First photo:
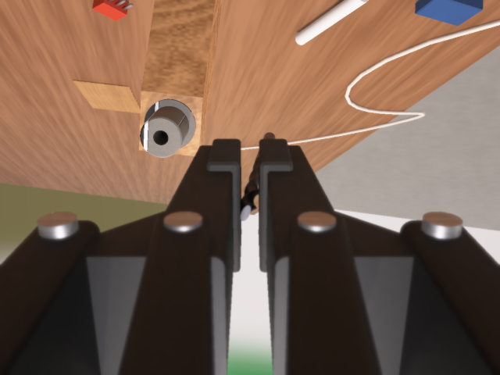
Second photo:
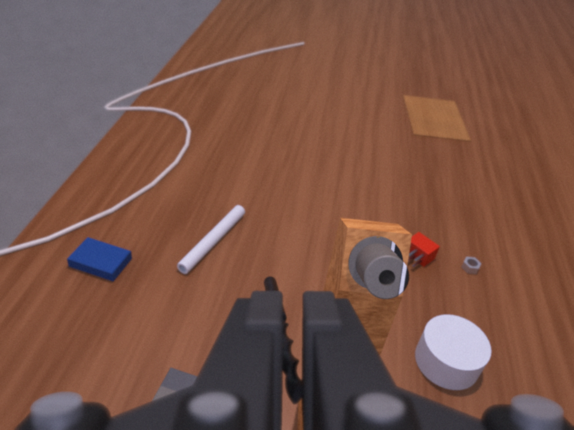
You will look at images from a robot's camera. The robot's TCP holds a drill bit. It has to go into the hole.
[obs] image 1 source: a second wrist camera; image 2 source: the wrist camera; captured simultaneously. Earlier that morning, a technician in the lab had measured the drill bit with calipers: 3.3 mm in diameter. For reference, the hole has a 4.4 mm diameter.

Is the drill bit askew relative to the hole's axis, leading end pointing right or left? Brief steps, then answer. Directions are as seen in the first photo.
Leading end at (269, 137)
50 mm back along its center line: (250, 199)
If it were straight, that would be at (272, 205)
The difference has a component of 22.9 px left
At about 5.19 px/mm, that's 22.9 / 5.19 = 4.4 mm
Its rear end leans asin(4.4 / 50) = 5° that way, so its leading end points right
Answer: Right
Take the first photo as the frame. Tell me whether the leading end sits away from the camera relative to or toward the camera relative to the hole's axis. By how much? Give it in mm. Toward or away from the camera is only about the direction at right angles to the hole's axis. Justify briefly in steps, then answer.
The first photo: leading end at (269, 137), hole at (160, 137)
The second photo: leading end at (269, 282), hole at (386, 277)
Let g be the gap along the axis, d the offset away from the first photo's camera, and s the offset to the right in the first photo
s ≈ 29.1 mm
In the first photo it looks -17.7 mm out along the axis: 0.32 g + 0.9 d - 0.29 s = -17.7
In the second photo it looks -16.9 mm out along the axis: 0.34 g - 0.51 d - 0.79 s = -16.9
Solving: g = 1.6 mm, d = -10.9 mm
Answer: Toward, 10.9 mm
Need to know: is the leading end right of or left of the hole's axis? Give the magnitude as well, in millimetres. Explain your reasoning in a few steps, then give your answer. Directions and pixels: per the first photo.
Leading end at (269, 137), hole at (160, 137)
Gap along the axis ≈ 1.6 mm
Pushed straight in, it lands at (269, 136)
Its miss has a component of 102.5 px right
Scale that way ≈ 3.52 px/mm
Offset = 102.5 / 3.52 = 29.1 mm
Answer: Right, 29.1 mm
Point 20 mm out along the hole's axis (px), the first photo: (146, 158)
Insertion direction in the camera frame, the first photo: [0.02, -0.35, 0.94]
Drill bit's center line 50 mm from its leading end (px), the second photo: (292, 372)
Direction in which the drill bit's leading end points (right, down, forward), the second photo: [-0.11, -0.18, 0.98]
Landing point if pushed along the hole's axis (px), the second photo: (270, 280)
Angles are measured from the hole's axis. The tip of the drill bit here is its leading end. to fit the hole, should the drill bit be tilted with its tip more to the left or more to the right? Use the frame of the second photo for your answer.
right
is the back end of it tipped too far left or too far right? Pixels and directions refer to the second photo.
right
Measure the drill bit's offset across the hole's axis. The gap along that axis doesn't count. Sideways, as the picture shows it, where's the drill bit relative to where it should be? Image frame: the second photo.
Too far left
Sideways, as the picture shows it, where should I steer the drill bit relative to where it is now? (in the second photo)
Further right
